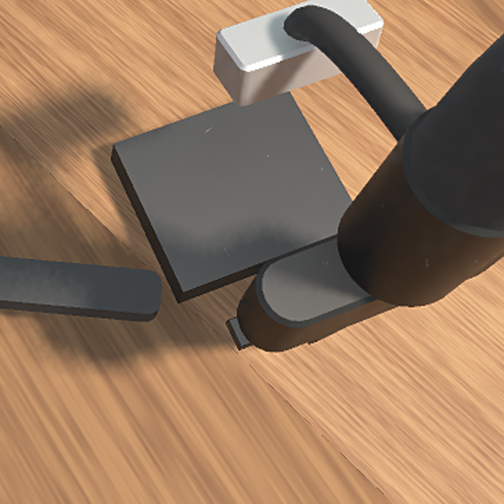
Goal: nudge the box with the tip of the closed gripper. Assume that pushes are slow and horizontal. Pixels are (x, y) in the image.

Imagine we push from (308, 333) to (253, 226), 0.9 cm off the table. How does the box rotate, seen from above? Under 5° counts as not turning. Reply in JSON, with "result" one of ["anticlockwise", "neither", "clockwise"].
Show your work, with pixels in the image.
In the image, it goes mostly up.
The center of mass is at (233, 190).
The push's line passes through the center of mass.
Pushing up, through the center of mass, slides it with almost no turn.
Answer: {"result": "neither"}
